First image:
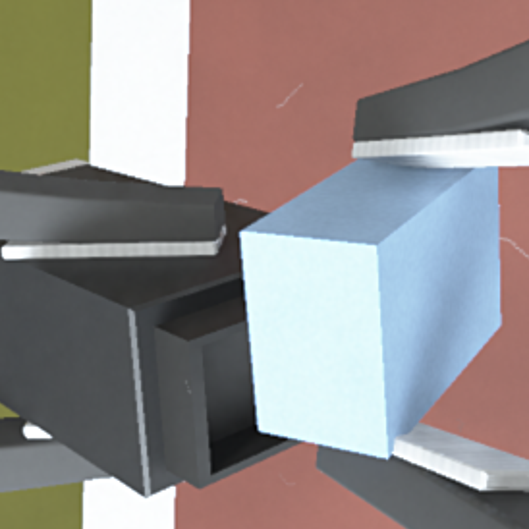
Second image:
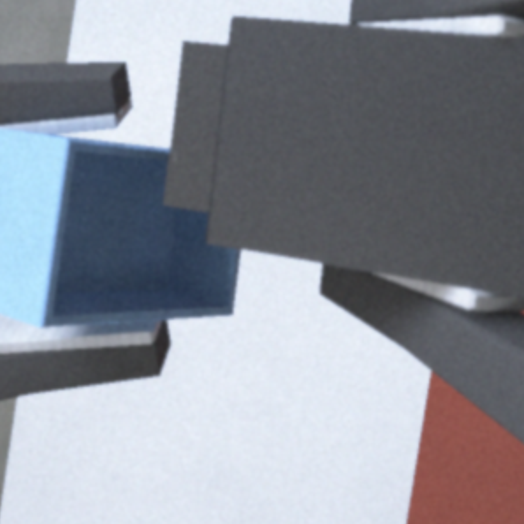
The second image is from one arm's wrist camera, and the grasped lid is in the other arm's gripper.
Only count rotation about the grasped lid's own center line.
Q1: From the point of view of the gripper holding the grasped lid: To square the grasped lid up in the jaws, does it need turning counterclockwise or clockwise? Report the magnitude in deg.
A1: clockwise, 22 degrees
